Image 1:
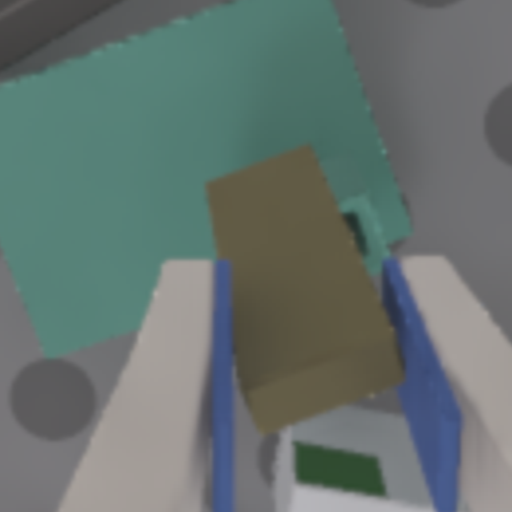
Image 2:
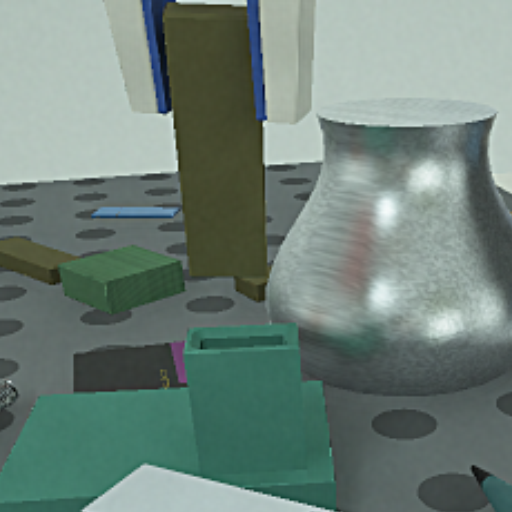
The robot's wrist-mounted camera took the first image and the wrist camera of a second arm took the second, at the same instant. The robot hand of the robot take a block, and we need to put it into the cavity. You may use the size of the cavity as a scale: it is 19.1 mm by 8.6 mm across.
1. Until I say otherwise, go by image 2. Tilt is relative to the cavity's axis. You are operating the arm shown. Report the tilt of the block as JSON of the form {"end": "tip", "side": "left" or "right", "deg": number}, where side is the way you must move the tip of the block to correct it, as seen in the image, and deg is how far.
{"end": "tip", "side": "right", "deg": 2}
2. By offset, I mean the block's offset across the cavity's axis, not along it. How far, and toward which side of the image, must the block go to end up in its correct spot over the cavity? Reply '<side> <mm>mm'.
right 1.4mm
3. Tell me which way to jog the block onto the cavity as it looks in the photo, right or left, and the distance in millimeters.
Right, 1.4 millimeters
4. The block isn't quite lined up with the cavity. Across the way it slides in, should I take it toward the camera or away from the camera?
toward
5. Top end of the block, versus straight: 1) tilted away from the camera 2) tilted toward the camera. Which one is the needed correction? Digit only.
1
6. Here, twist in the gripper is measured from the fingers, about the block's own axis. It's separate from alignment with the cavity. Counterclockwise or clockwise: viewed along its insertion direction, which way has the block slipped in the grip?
It has slipped counterclockwise in the grip.
